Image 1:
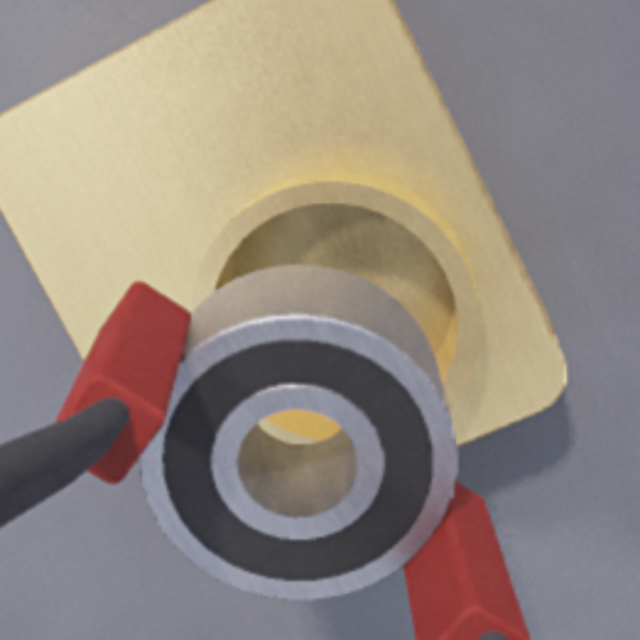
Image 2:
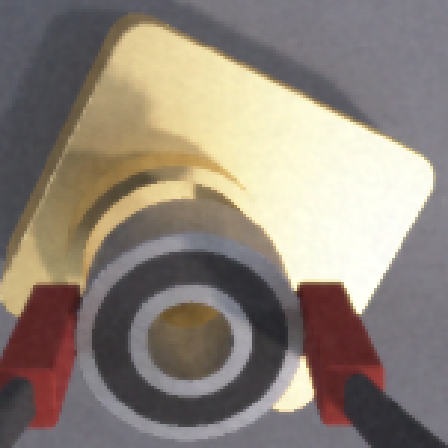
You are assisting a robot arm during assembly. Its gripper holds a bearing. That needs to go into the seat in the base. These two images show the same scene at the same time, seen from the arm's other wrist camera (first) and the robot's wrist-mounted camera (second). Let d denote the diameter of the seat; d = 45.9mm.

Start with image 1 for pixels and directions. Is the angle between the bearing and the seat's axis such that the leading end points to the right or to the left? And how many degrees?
7° left

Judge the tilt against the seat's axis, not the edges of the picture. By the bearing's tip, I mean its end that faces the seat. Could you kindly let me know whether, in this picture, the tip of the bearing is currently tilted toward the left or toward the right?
The tip is tilted toward the left.

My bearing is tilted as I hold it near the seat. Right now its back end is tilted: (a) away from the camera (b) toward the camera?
a

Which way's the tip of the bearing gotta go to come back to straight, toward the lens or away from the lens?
Away

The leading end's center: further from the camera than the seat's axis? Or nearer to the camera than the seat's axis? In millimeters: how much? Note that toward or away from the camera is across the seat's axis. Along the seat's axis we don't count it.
4.6 mm further

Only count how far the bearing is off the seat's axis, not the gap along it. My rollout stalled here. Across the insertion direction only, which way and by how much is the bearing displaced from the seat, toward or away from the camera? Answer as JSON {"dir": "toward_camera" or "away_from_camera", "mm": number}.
{"dir": "away_from_camera", "mm": 4.6}

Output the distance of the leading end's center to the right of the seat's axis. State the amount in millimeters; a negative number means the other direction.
-1.2
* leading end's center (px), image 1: (301, 396)
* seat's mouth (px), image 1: (332, 324)
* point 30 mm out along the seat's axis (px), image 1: (313, 384)
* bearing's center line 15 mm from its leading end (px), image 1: (298, 443)
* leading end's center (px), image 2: (187, 293)
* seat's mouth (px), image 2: (172, 265)
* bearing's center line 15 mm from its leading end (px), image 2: (189, 326)
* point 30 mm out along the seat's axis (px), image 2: (192, 323)
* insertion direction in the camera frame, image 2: [-0.17, -0.26, 0.95]
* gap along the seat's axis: 25.3 mm
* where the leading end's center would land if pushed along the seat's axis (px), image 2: (171, 248)
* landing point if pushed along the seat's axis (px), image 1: (318, 345)

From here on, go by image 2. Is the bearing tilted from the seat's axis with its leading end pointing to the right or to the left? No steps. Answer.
right

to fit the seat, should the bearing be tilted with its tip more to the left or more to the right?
left
